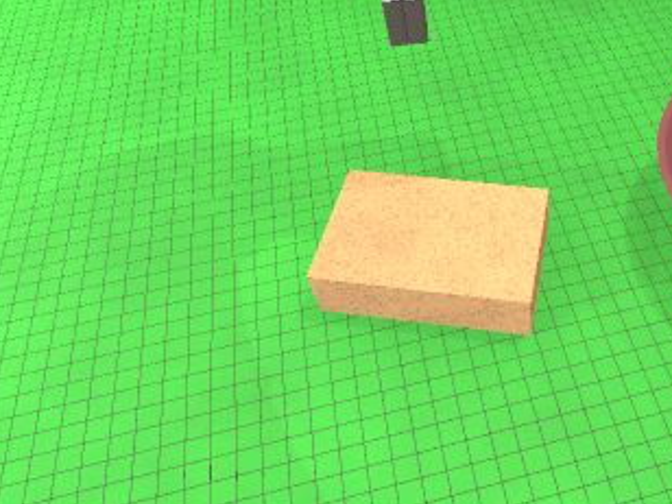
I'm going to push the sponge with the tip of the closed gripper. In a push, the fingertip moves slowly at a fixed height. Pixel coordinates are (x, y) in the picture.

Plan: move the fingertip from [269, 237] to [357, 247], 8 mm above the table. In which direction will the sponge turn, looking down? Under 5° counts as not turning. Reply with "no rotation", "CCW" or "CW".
no rotation
